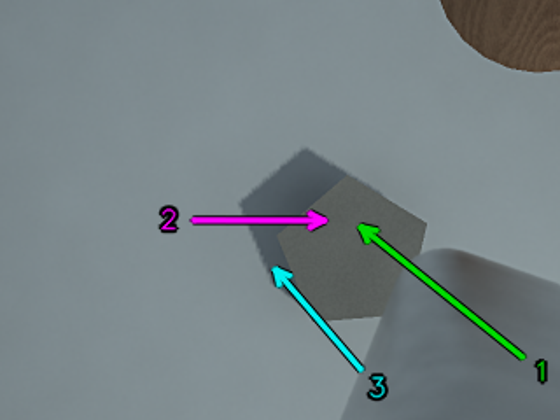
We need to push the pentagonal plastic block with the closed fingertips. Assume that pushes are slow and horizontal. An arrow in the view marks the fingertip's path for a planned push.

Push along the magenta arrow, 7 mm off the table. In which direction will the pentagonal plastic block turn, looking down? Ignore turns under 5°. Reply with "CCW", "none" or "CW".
CW
